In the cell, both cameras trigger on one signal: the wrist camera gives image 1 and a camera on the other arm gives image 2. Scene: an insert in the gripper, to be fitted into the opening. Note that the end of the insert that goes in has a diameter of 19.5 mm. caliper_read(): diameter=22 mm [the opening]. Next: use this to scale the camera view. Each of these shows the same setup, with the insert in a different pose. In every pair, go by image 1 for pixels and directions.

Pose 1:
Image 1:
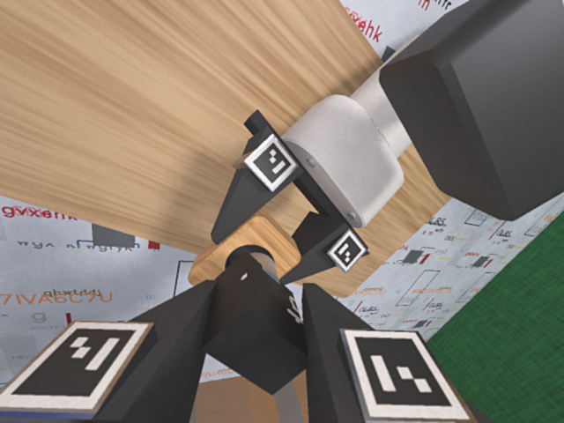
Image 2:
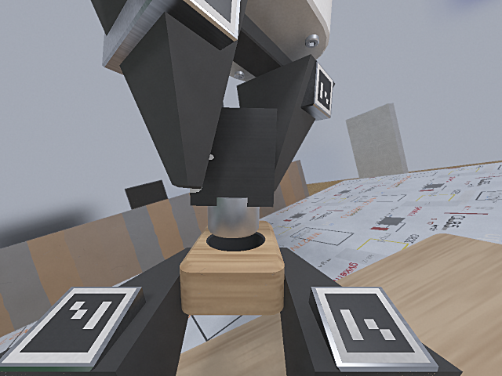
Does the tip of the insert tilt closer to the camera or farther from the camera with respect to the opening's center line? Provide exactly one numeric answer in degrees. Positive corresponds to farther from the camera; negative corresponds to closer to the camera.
2

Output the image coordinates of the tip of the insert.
(254, 271)

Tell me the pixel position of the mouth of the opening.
(250, 266)

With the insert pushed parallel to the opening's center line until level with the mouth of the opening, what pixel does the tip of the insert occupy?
(254, 265)

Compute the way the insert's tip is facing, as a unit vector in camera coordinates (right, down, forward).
[-0.16, -0.30, 0.94]

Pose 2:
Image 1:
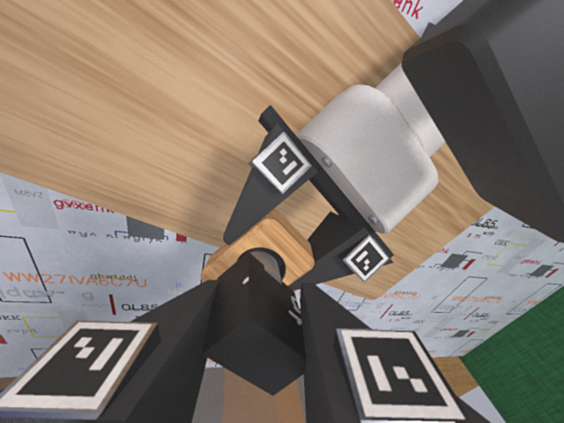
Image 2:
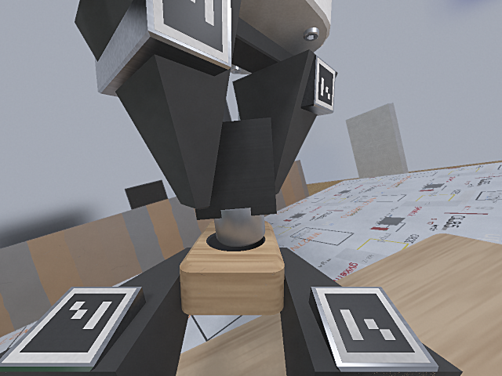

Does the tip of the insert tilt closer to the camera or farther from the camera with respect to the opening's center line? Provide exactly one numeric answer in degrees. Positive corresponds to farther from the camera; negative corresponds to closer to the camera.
2

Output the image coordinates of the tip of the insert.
(256, 269)

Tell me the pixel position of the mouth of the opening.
(260, 269)

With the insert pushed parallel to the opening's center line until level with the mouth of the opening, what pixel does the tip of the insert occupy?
(256, 267)

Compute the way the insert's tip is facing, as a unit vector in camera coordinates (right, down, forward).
[-0.14, -0.35, 0.92]

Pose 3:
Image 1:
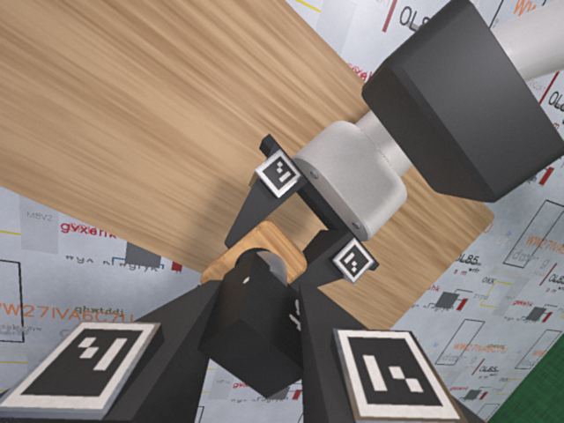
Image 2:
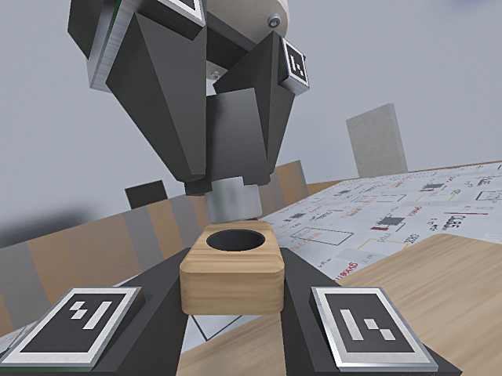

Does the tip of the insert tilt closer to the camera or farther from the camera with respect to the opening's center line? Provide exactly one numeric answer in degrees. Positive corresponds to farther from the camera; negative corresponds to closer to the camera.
-15

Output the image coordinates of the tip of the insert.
(265, 268)

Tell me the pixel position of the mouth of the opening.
(257, 270)

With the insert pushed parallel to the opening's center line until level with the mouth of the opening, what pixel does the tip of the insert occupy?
(266, 261)

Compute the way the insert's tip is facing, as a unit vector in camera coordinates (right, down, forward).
[0.00, -0.37, 0.93]

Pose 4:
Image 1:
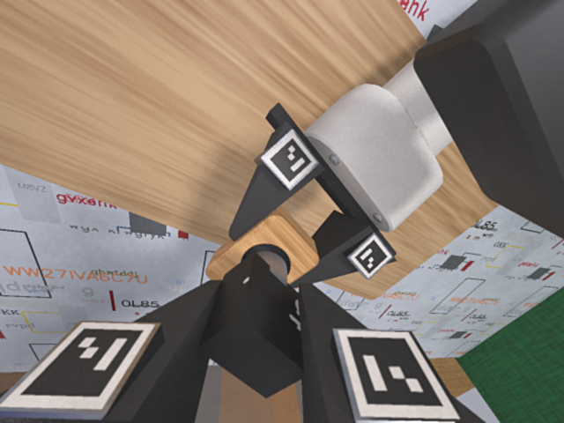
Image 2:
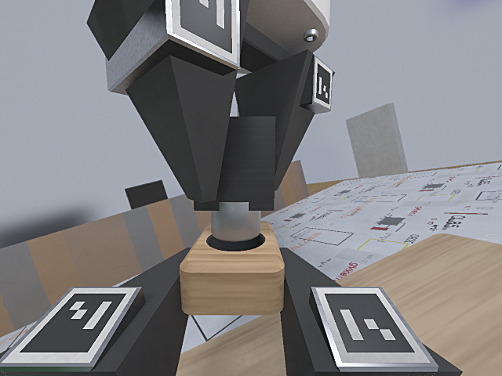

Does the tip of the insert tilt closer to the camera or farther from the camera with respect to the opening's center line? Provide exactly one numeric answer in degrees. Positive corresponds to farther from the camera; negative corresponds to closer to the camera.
0

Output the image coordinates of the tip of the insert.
(265, 268)

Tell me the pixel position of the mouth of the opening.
(265, 265)

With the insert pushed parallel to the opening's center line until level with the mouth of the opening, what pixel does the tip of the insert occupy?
(265, 265)

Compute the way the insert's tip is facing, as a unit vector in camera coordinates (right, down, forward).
[0.00, -0.37, 0.93]

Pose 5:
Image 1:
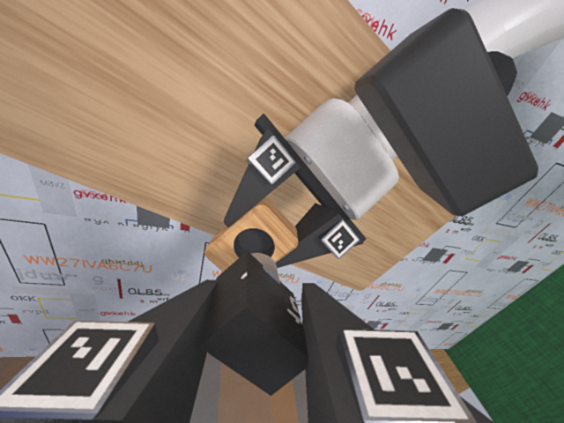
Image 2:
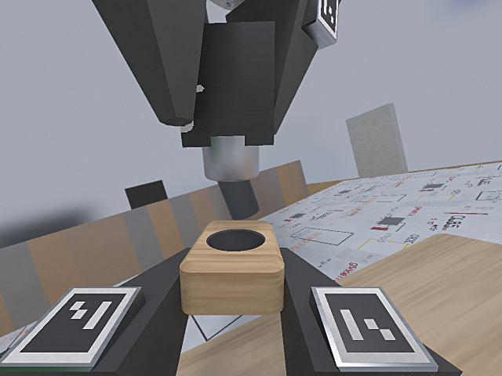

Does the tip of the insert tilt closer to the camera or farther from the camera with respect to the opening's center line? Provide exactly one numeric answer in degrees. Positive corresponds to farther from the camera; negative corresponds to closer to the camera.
7

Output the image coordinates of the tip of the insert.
(255, 271)

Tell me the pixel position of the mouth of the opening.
(254, 246)

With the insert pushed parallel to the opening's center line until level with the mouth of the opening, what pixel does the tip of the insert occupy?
(260, 243)

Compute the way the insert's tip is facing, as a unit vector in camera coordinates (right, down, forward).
[-0.13, -0.28, 0.95]
